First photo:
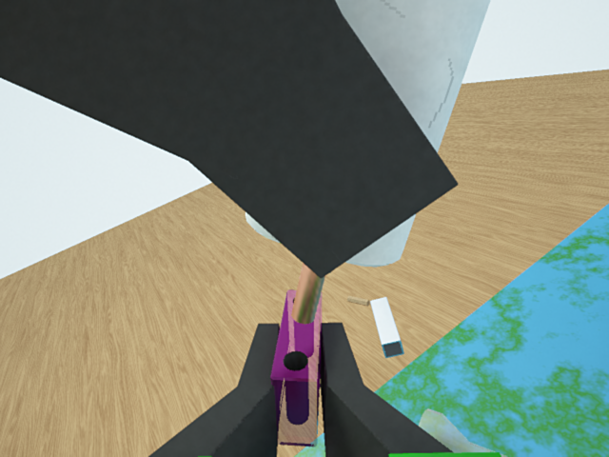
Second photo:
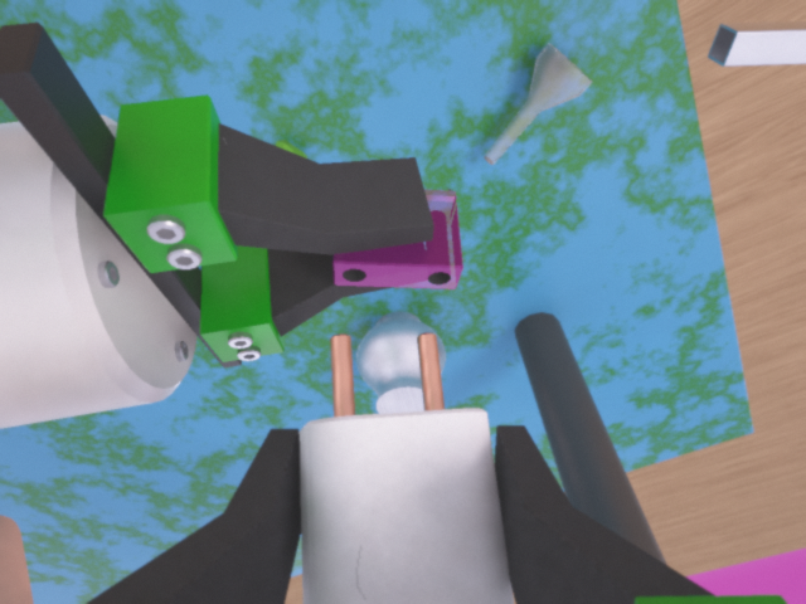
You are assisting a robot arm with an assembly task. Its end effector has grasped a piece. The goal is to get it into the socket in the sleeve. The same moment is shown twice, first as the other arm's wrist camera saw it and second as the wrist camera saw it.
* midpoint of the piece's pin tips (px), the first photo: (313, 291)
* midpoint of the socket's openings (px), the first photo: (299, 328)
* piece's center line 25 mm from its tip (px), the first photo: (342, 177)
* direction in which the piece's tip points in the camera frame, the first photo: [-0.19, 0.89, 0.41]
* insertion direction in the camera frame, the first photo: [0.02, 0.87, 0.48]
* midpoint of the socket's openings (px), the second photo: (397, 277)
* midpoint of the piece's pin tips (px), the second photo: (384, 335)
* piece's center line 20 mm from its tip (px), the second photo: (392, 431)
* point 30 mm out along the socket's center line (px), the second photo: (399, 407)
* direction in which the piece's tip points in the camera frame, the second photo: [-0.09, -0.94, 0.31]
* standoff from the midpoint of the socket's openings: 12.9 mm
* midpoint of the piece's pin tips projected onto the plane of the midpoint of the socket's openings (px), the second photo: (384, 284)
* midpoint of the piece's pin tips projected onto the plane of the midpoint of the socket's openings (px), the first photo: (313, 337)
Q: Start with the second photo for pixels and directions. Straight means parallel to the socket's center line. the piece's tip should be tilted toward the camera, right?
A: no
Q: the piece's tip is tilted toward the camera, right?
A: yes
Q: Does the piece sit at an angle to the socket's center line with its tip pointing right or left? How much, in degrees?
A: 4 degrees left
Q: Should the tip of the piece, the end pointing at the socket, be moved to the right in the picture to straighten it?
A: Yes
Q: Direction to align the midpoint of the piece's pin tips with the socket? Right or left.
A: right
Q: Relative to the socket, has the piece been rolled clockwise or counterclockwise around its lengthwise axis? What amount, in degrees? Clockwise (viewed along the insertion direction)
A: 10 degrees clockwise
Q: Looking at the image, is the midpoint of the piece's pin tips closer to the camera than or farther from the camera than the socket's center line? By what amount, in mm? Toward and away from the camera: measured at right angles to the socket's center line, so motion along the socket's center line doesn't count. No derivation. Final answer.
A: 3.2 mm farther
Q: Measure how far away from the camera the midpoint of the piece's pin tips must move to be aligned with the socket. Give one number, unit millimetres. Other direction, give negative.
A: -3.2
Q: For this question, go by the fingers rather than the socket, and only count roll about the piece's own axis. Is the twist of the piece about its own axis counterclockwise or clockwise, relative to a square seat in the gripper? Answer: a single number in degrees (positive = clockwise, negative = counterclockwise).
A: 16
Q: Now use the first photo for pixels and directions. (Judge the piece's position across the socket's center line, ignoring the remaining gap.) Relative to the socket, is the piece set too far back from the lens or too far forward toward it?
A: Too far forward toward the lens, 2.9 mm.
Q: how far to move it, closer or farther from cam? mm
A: farther, 2.9 mm
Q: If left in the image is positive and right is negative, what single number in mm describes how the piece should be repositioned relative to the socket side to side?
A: +3.1 mm
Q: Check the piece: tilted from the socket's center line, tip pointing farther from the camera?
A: no
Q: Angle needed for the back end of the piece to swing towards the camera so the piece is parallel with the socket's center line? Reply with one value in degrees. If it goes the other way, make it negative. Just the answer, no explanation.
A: 4
